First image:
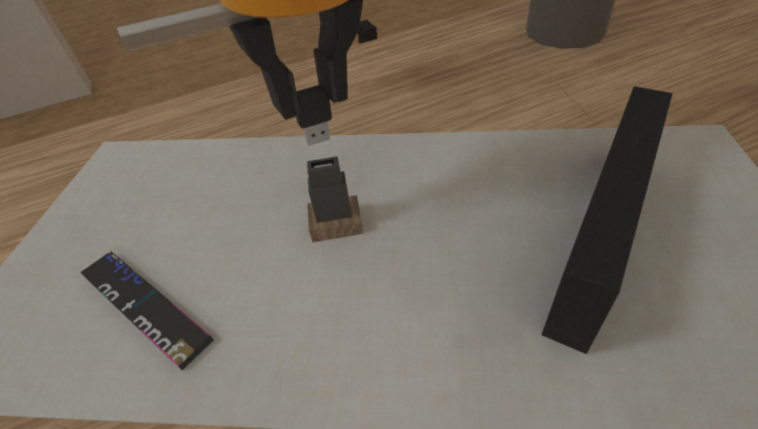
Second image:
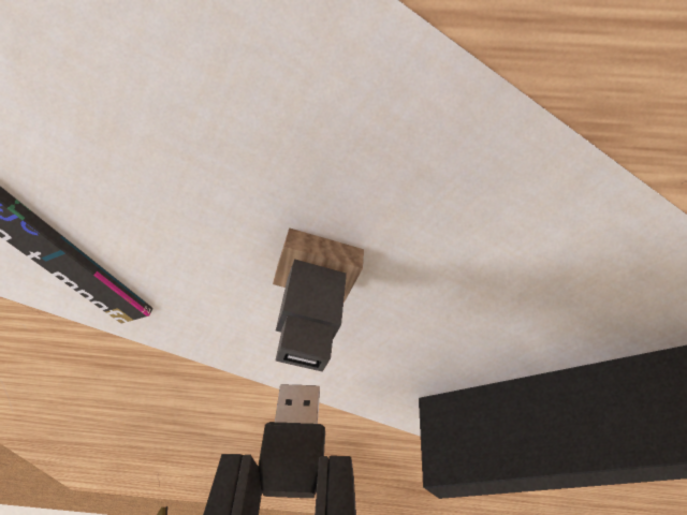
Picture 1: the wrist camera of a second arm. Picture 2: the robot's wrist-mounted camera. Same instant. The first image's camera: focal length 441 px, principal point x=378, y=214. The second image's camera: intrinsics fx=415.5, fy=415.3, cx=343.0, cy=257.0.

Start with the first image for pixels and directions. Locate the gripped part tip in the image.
x=318, y=140
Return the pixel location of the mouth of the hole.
x=322, y=163
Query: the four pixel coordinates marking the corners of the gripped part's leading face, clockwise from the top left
x=305, y=141, x=327, y=135, x=330, y=139, x=308, y=146
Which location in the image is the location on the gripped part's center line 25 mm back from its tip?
x=310, y=98
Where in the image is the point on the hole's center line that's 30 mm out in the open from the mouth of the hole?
x=311, y=115
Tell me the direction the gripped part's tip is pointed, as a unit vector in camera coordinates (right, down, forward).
[0.04, 0.70, 0.71]
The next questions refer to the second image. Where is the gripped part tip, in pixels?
x=300, y=387
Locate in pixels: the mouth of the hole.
x=302, y=360
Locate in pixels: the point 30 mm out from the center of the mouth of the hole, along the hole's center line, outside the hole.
x=286, y=455
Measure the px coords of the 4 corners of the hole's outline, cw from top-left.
x=285, y=353, x=322, y=361, x=318, y=368, x=282, y=359
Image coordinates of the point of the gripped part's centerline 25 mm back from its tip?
x=290, y=476
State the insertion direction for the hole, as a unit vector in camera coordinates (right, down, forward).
[0.08, -0.72, 0.69]
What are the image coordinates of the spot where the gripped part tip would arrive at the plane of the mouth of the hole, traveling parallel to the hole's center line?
x=305, y=354
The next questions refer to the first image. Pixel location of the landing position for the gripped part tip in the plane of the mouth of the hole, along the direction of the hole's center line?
x=322, y=158
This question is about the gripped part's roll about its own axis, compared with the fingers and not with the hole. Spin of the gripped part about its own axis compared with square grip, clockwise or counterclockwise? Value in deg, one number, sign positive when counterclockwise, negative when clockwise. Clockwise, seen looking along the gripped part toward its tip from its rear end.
-4.0
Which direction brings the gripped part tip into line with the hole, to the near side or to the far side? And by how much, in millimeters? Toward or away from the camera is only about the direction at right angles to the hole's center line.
near side, 4.5 mm
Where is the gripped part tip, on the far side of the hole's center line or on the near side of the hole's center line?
far side
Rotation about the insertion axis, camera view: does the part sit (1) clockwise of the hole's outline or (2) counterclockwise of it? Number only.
2
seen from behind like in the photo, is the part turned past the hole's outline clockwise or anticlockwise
anticlockwise
